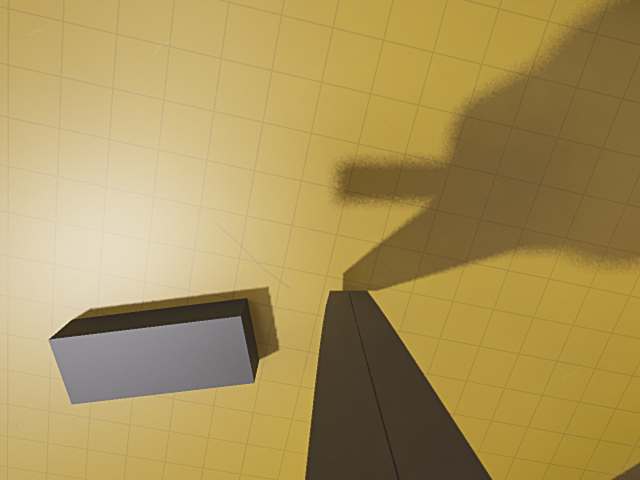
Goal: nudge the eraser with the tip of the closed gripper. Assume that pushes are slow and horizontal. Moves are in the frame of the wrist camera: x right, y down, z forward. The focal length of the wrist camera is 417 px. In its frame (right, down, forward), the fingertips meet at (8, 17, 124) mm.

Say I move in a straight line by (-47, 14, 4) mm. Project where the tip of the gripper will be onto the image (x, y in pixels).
(194, 340)

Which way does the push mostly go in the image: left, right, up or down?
left

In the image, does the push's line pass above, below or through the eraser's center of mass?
Through it

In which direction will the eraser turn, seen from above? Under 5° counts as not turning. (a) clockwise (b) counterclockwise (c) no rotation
c
